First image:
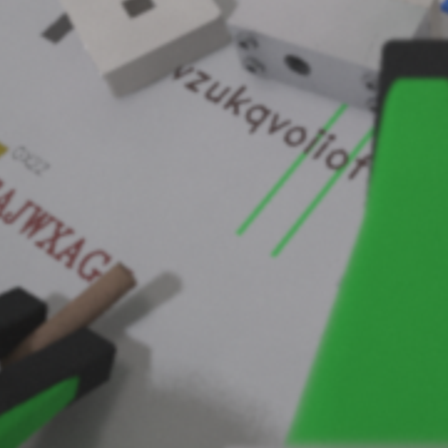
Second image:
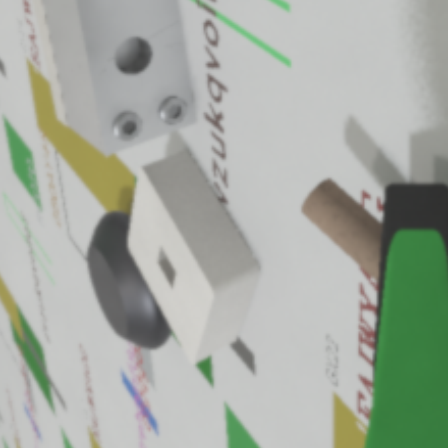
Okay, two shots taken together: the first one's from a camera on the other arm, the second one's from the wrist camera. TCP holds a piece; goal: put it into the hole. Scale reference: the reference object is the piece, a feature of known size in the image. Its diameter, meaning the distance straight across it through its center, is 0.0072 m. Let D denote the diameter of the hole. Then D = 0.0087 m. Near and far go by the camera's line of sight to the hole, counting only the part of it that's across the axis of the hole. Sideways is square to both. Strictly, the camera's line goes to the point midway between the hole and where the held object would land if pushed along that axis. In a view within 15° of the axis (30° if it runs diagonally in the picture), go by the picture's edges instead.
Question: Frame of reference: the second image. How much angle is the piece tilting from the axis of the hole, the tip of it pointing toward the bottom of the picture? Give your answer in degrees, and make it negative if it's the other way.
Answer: -11
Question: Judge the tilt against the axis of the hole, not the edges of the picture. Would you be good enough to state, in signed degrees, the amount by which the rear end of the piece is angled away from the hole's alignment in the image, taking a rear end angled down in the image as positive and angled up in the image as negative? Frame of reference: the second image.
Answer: +11°
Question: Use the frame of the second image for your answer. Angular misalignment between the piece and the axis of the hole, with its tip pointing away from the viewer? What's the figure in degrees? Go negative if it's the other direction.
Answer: -27
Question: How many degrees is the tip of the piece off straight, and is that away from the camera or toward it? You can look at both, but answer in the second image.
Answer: 27°, toward the camera
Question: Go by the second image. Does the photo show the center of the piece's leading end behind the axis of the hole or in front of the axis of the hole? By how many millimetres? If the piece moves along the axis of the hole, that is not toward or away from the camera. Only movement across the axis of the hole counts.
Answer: 6.2 mm behind
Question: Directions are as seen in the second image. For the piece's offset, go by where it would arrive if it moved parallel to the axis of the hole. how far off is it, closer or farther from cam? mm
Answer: farther, 6.2 mm
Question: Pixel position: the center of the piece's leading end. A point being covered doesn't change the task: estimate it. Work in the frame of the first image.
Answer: (128, 273)
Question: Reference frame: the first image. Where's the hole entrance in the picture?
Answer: (297, 65)
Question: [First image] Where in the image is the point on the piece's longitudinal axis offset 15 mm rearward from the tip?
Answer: (75, 317)
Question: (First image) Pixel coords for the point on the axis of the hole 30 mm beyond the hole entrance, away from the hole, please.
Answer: (242, 152)
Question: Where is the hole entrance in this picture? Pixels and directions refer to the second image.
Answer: (133, 56)
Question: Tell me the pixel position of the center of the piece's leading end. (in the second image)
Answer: (317, 196)
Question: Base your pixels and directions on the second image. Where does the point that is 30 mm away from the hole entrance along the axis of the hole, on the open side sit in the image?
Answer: (196, 89)
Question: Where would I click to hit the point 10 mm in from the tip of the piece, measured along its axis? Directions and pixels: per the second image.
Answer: (361, 235)
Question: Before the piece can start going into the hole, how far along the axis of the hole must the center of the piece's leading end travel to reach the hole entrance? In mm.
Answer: 68.9 mm
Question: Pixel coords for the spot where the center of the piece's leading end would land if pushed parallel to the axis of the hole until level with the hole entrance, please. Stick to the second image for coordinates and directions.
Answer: (141, 90)
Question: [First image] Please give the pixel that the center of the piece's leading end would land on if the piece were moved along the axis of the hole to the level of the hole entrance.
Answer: (271, 57)
